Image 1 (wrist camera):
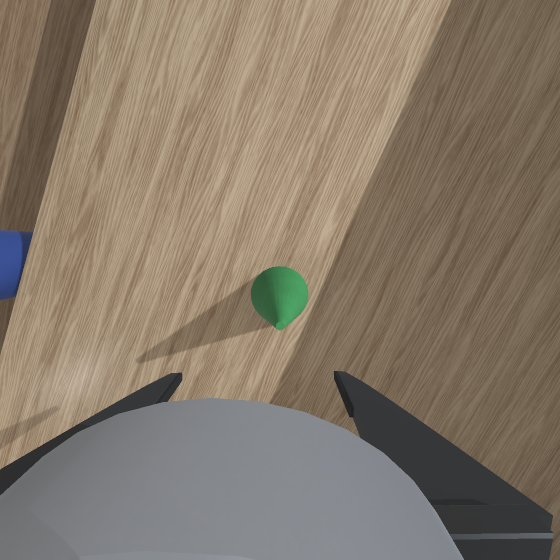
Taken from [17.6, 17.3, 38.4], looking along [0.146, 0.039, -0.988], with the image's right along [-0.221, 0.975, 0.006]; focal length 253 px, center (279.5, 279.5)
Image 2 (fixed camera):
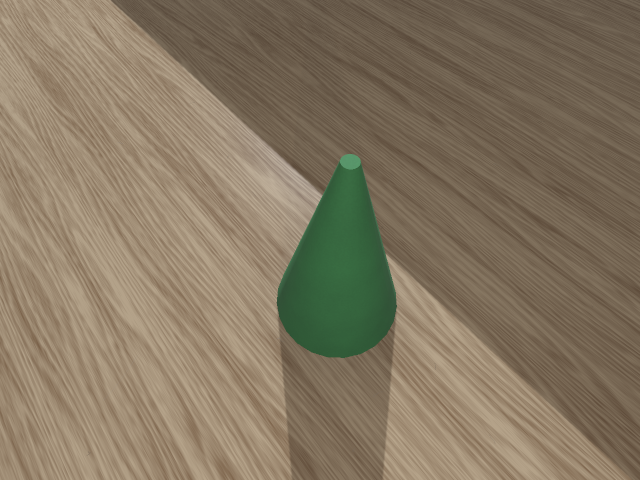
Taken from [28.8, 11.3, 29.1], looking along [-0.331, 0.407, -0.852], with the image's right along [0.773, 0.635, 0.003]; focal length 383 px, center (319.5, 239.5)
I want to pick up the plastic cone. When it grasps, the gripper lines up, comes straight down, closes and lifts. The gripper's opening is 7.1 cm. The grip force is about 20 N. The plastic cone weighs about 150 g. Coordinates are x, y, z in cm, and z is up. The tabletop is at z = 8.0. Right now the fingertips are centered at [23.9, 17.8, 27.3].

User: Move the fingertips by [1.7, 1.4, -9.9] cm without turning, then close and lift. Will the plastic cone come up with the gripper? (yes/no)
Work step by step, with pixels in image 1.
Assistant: Open fingertips: [238, 337] and [319, 336]
Their height above the table: 9.4 cm
Way in: clear.
Between the pads: nothing. They close 0.6 cm to the side of it.
Answer: no
